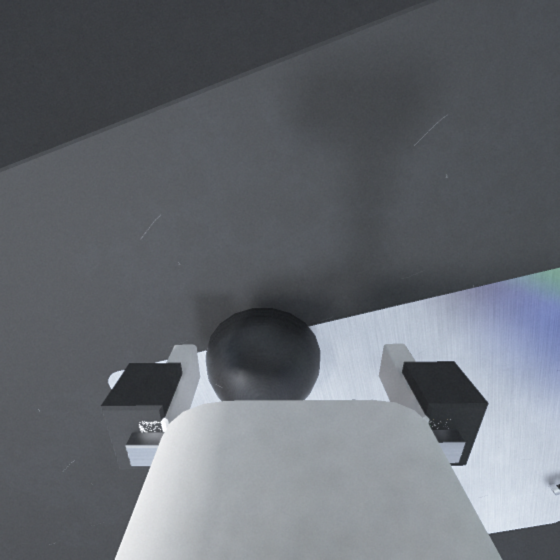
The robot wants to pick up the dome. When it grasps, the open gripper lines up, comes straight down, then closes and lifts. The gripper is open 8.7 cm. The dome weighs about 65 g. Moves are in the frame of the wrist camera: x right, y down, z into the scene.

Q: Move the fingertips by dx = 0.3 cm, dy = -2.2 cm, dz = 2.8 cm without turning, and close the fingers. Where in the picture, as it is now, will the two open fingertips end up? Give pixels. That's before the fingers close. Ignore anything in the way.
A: (217, 309) and (369, 309)

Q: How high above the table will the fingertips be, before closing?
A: 1.2 cm

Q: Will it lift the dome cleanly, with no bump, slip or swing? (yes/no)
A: no

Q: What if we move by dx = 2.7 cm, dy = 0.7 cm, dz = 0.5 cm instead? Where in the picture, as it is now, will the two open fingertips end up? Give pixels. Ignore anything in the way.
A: (256, 372) and (431, 371)
